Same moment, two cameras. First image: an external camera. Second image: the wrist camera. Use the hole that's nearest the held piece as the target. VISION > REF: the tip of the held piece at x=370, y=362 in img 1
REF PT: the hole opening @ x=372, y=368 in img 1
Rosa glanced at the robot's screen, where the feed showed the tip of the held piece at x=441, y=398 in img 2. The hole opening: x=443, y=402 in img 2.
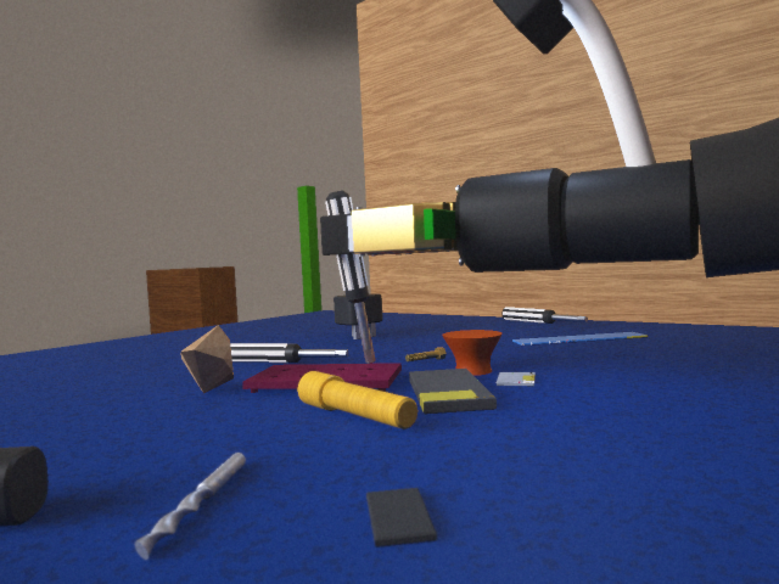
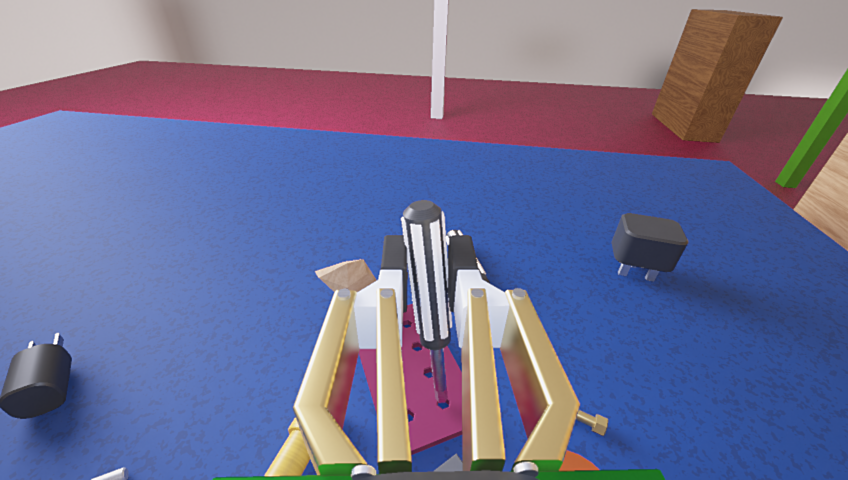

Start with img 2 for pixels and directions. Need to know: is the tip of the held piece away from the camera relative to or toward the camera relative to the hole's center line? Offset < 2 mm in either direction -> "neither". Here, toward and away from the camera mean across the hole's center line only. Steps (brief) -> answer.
Img 2: lower end at x=441, y=398, hole at x=443, y=402
Img 1: lower end at x=370, y=362, hole at x=372, y=368
Let g be the gap along the axis, d the offset away from img 2's camera, and s the offset to the right in img 2
s ≈ -1.3 mm
In img 2 it looks 2.0 mm out along the axis: 0.51 g + 0.86 d = 2.0
In img 1 it looks 4.4 mm out along the axis: 0.98 g + 0.13 d + 0.15 s = 4.4
Solving: g = 4.8 mm, d = -0.5 mm
=> neither
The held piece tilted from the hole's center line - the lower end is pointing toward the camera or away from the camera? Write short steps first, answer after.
If it were straight, the held piece would be seen about 31° from end-on
It's seen about 37° from end-on
Its rear end leans 37 - 31 = 6° away from the camera, so its lower end points toward the camera
=> Toward
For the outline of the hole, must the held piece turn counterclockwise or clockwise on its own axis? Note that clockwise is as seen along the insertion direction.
Counterclockwise
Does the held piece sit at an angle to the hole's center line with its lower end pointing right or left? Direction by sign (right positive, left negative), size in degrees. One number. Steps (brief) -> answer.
Lower end at x=441, y=398
50 mm back along its center line: x=434, y=334
If it were straight, that would be at x=446, y=341
The difference has a component of 12.3 px left
At about 2.0 px/mm, that's 12.3 / 2.0 = 6.2 mm
Its rear end leans asin(6.2 / 50) = 7° that way, so its lower end points right
=> 7
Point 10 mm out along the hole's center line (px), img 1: x=371, y=354
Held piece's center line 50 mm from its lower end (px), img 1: x=357, y=293
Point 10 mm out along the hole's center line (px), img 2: x=444, y=392
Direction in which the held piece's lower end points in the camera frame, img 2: [0.09, 0.87, 0.49]
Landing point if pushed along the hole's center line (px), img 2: x=441, y=402
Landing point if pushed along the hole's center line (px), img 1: x=371, y=368
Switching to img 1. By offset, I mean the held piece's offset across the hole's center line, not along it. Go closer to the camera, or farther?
Farther.
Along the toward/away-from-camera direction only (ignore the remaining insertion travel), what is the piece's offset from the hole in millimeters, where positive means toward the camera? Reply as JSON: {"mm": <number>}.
{"mm": 1.3}
